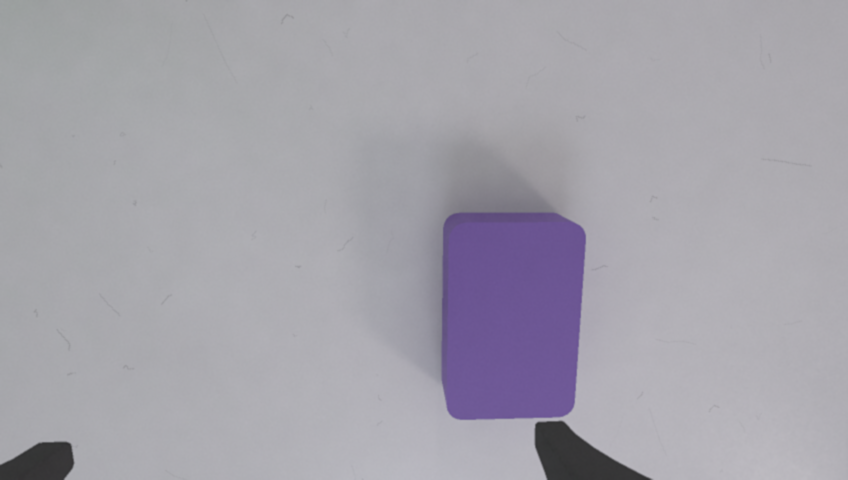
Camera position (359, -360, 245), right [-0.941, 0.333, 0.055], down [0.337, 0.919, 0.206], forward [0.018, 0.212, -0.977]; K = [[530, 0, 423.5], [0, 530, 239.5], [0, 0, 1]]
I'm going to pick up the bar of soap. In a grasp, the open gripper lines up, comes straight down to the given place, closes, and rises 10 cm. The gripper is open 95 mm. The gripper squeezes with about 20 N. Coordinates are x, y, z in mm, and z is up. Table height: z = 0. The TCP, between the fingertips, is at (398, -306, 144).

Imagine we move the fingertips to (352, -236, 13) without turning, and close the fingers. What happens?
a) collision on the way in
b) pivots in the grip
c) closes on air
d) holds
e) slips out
d

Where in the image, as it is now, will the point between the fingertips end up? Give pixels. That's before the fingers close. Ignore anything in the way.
(498, 373)

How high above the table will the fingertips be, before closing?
13 mm

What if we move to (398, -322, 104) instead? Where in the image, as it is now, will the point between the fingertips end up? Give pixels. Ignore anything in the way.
(310, 309)
